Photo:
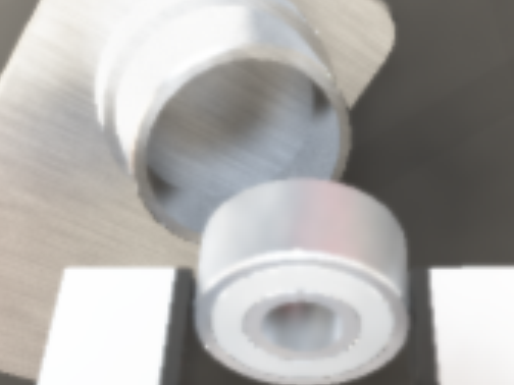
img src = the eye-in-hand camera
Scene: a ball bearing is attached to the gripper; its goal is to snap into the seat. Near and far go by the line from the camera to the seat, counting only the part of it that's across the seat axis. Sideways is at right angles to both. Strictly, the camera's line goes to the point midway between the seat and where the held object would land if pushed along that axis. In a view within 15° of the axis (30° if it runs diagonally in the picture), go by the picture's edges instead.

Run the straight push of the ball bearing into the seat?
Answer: Not yet. Swing the ball bearing's back end 21 degrees right and 5 degrees toward the camera, pivoting on its leading end. Shift the ball bearing 0.9 mm left and 8.4 mm toward the camera. Then guide it straight in.
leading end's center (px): (304, 253)
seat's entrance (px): (245, 154)
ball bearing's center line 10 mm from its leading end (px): (302, 310)
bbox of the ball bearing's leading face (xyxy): [202, 178, 405, 316]
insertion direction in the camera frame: [-0.31, -0.63, 0.71]
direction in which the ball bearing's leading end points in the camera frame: [0.01, -0.80, 0.59]
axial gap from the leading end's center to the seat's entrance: 15.7 mm
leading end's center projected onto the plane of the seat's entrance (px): (273, 194)
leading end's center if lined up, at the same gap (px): (275, 212)
